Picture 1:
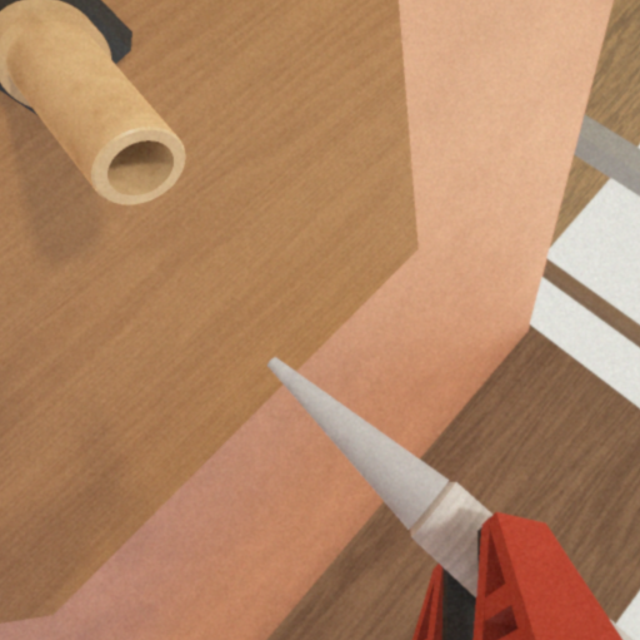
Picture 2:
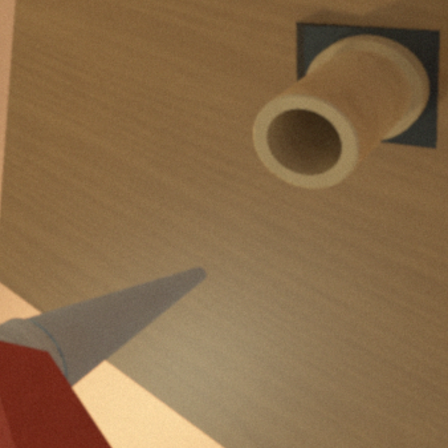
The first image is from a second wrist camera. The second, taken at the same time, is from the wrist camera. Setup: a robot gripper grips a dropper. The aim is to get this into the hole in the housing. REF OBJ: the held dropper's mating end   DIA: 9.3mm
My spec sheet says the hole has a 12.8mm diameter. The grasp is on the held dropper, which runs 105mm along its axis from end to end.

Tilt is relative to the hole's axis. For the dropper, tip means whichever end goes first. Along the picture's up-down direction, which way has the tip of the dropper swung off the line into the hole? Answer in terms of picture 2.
Downward
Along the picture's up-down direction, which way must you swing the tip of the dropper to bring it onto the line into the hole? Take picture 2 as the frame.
Upward
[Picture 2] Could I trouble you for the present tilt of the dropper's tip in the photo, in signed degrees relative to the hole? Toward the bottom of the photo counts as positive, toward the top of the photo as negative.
+4°
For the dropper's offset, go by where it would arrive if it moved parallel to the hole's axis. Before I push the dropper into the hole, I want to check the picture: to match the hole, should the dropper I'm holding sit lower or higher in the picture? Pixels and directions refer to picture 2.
higher
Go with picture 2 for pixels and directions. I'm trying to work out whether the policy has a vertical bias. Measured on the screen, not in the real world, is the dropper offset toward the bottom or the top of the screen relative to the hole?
Bottom
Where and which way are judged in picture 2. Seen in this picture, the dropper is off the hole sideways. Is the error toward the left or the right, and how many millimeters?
Toward the right, 3.2 mm
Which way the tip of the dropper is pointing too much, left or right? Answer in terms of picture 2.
It points too much to the right.
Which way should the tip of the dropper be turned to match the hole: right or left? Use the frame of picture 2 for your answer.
Left
